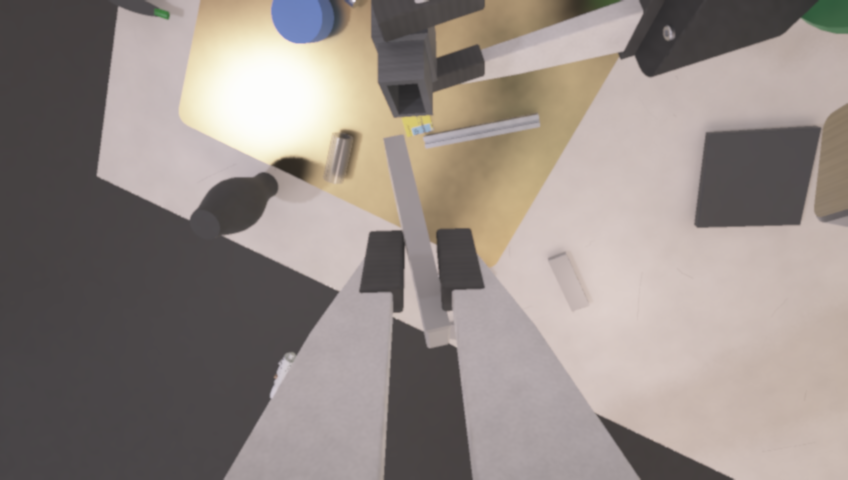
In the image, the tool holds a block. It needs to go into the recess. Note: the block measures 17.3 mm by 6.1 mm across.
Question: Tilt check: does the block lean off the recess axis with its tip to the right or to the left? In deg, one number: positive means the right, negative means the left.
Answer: -10
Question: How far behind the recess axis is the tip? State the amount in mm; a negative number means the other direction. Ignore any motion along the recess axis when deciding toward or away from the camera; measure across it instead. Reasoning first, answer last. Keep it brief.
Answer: Tip at [395, 152], recess at [407, 100]
Gap along the axis ≈ 16.2 mm
Pushed straight in, it lands at [395, 102]
Its miss has a component of 2.2 px away from the viewer
Scale that way ≈ 1.45 px/mm
Offset = 2.2 / 1.45 = 1.5 mm
Final answer: 1.5
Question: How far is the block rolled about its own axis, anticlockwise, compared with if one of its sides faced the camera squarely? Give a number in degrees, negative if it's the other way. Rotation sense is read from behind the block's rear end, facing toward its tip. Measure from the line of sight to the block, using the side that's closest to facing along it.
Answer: -3
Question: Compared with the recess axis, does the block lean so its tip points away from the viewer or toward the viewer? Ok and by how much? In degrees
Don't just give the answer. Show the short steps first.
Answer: If it were straight, the block would be seen about 70° from end-on
It's seen about 54° from end-on
Its rear end leans 70 - 54 = 16° toward the viewer, so its tip points away from the viewer
Final answer: away, 16°
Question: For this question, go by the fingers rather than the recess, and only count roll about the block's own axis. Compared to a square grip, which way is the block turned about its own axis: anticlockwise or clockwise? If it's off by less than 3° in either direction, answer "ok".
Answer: ok
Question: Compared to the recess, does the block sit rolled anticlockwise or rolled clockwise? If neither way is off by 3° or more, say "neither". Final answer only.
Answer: clockwise
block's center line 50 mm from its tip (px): [431, 306]
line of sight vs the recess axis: 64°
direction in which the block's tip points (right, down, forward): [-0.21, -0.88, 0.42]
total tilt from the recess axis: 19°
